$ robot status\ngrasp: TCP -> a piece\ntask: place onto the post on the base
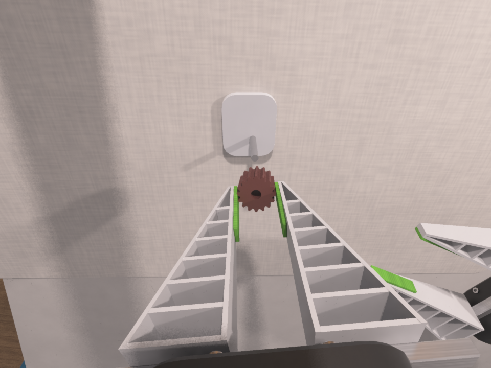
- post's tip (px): [254, 158]
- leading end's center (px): [257, 182]
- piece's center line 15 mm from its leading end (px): [256, 191]
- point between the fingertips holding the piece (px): [256, 190]
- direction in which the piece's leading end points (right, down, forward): [0.06, -0.37, 0.93]
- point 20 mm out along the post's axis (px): [256, 171]
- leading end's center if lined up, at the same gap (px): [257, 183]
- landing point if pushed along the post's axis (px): [254, 157]

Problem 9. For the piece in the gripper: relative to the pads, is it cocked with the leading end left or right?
right

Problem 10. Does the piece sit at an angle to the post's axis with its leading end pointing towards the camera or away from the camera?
away

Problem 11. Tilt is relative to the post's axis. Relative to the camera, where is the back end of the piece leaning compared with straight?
Toward the camera
